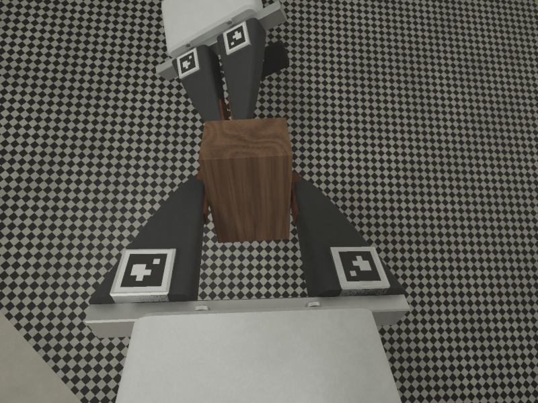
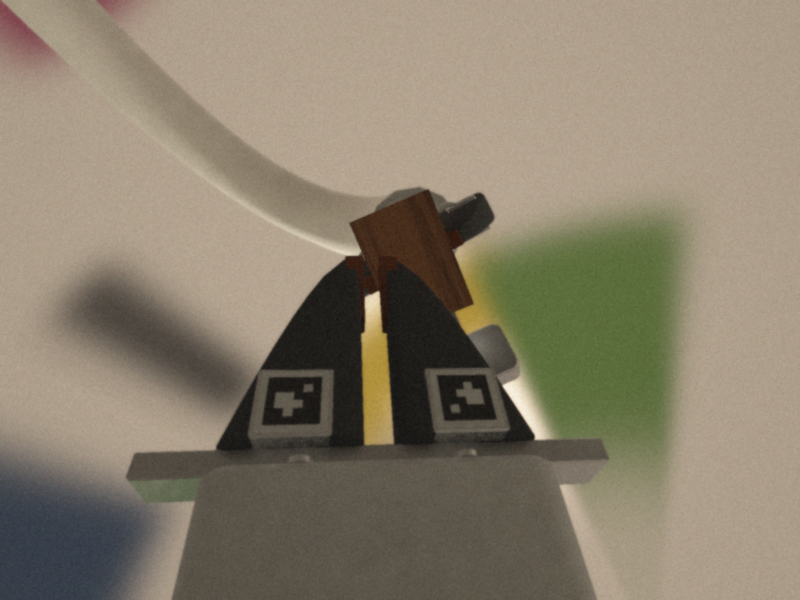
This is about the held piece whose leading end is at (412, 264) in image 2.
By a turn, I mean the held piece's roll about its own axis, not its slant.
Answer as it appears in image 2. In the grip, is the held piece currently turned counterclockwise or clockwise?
Clockwise
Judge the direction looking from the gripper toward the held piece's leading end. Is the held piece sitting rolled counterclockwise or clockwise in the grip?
Counterclockwise
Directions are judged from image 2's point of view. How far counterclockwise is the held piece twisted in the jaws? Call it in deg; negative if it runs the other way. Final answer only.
-7
